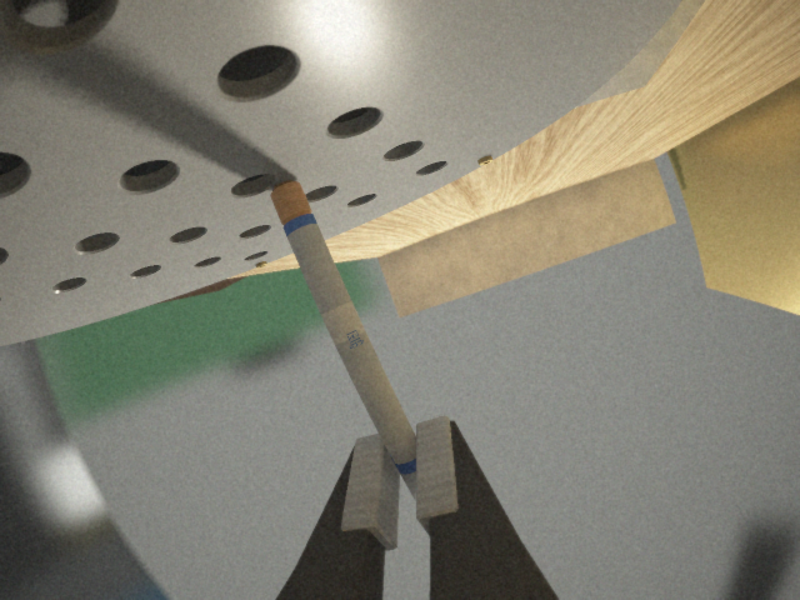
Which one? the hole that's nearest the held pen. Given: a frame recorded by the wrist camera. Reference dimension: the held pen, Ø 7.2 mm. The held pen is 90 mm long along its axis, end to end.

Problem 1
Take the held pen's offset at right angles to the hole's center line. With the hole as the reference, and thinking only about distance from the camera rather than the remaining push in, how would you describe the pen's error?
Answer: Further from the camera than the target
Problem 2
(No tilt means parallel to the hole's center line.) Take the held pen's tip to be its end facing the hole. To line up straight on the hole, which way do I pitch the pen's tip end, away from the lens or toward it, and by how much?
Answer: Toward the lens, 2°
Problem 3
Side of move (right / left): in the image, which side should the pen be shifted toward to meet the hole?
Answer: Left
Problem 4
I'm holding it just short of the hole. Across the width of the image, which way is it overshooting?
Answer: To the right.
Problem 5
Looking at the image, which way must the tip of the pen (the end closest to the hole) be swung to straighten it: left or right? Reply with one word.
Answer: right
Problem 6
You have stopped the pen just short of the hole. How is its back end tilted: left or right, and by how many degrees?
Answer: Right, 4°
